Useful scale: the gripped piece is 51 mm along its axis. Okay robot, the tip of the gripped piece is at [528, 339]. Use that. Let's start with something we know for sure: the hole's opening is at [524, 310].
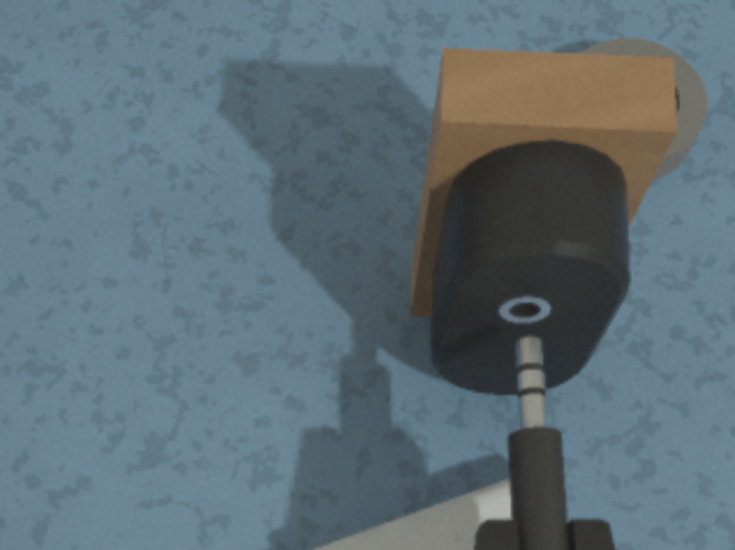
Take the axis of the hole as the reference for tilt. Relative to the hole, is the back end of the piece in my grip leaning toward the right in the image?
Yes
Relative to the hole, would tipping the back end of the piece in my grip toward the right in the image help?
No
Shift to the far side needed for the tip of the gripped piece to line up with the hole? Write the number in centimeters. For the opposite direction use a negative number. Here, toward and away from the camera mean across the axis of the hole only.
0.0
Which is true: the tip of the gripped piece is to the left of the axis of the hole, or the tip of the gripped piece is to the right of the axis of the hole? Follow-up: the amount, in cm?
0.0 cm
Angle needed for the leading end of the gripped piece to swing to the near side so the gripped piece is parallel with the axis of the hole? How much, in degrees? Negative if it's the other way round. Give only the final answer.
-1
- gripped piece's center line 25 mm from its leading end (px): [539, 517]
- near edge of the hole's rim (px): [524, 302]
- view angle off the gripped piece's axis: 63°
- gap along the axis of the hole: 0.4 cm
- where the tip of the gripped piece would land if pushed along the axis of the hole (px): [528, 310]
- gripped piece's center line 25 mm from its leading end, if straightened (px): [529, 516]
